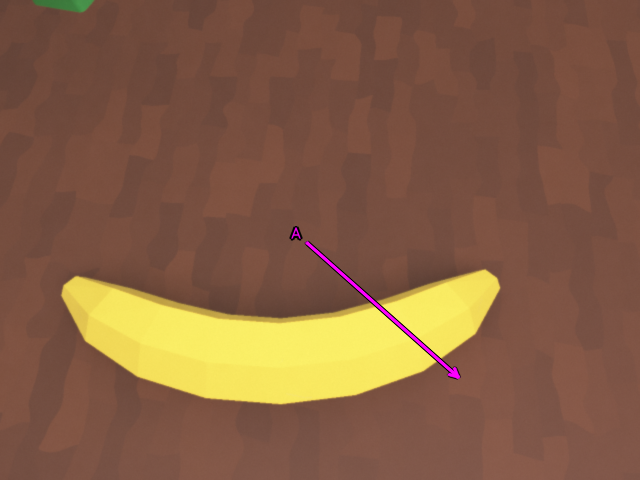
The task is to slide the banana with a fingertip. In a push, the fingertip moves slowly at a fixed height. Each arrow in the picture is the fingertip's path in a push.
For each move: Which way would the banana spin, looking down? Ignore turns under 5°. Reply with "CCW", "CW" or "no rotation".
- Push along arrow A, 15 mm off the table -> CW
